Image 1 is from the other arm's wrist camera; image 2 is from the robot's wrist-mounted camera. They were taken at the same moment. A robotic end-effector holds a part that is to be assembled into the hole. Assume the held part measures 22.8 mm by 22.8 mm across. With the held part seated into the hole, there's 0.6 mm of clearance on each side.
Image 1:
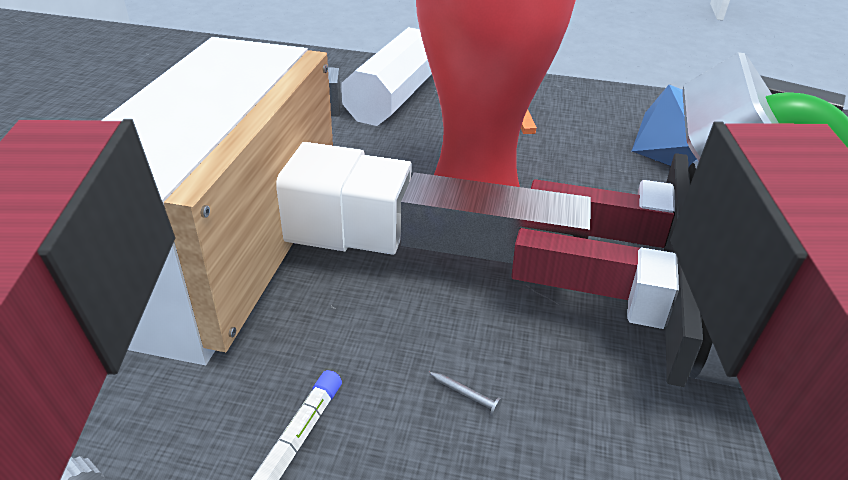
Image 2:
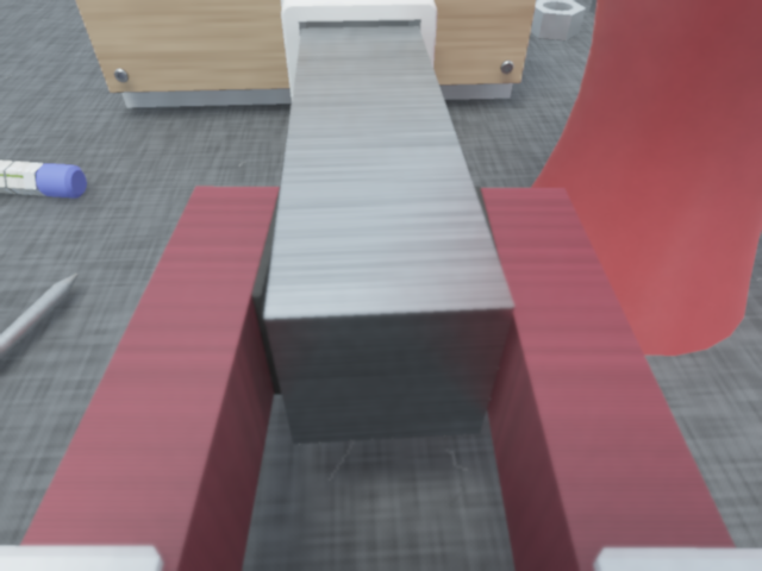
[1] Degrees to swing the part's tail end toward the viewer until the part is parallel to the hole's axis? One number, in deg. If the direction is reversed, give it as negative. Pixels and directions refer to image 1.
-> 0
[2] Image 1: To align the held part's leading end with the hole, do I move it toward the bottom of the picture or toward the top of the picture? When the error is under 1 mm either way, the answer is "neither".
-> neither
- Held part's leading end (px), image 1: (407, 208)
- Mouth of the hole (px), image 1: (403, 208)
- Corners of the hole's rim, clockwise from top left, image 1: (409, 169), (408, 214), (396, 246), (396, 200)
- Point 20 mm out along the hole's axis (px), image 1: (448, 215)
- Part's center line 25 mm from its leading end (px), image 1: (465, 217)
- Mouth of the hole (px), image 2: (361, 80)
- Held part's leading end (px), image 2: (361, 85)
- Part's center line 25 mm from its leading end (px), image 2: (367, 146)
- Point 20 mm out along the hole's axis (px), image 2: (365, 127)
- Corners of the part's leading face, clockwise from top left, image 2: (301, 28), (418, 26), (413, 133), (311, 136)
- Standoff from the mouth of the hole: 2 mm
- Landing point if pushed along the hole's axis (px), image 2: (361, 81)
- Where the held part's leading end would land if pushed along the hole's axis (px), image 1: (403, 208)
